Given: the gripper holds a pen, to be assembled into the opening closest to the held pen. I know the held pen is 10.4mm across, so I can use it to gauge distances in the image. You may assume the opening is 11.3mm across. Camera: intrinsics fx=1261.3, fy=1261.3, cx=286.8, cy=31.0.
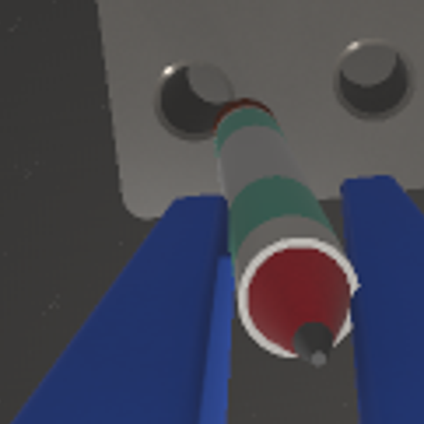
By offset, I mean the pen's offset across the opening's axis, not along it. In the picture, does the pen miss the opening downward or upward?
It misses downward in the picture.
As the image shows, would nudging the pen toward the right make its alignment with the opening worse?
Yes
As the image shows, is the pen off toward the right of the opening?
Yes
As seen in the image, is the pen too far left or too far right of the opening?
Too far right
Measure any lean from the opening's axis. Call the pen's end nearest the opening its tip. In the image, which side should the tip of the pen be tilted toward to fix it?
Right
